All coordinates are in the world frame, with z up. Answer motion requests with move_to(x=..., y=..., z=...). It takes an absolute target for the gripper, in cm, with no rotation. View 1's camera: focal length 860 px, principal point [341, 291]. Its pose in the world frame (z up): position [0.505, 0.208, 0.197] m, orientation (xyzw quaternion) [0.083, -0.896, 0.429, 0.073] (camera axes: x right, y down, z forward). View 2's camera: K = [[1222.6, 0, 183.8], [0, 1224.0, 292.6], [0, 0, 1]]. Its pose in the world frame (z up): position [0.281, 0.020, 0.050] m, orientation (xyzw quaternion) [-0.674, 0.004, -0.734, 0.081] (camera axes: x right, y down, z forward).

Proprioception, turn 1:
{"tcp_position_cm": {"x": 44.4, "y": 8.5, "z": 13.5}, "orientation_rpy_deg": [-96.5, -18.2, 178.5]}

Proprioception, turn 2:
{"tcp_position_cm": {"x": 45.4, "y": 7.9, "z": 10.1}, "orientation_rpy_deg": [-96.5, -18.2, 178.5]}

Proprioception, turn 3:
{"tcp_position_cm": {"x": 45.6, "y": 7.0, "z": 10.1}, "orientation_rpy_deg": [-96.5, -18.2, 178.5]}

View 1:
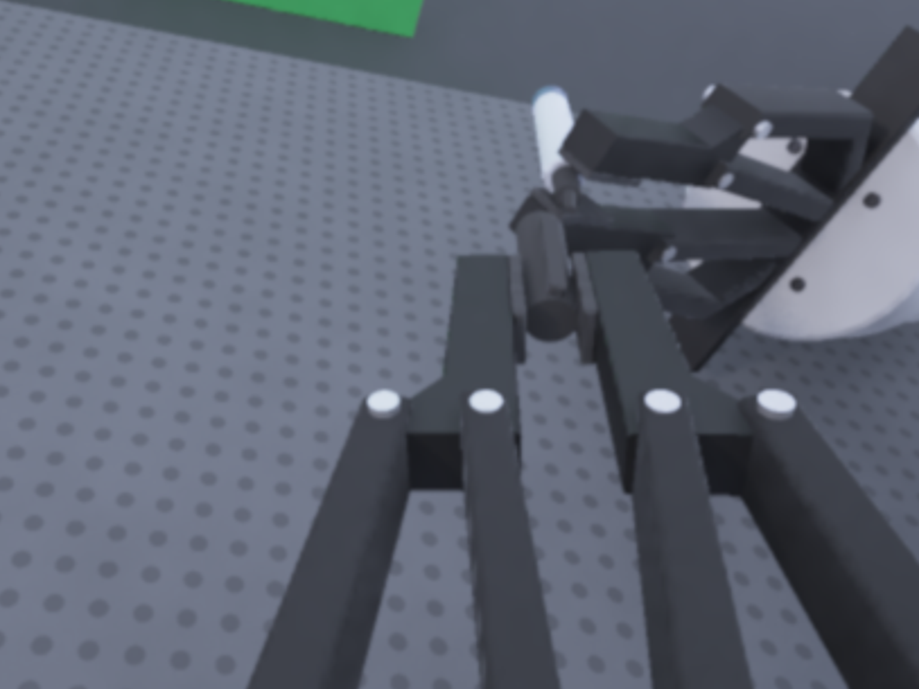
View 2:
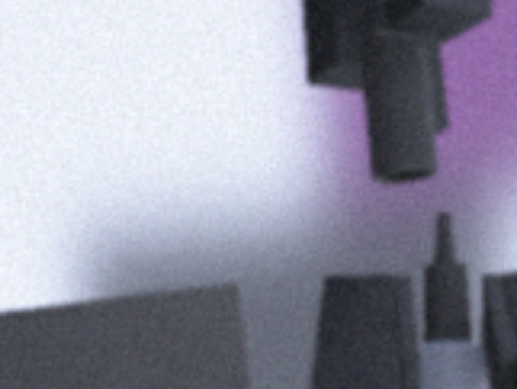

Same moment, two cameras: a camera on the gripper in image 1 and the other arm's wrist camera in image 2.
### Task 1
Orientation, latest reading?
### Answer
[-96.5, -18.2, 178.5]

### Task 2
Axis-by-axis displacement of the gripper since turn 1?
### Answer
{"x": 1.2, "y": -1.5, "z": -3.4}

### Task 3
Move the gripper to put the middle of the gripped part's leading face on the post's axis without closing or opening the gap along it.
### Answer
move_to(x=45.0, y=7.0, z=10.5)
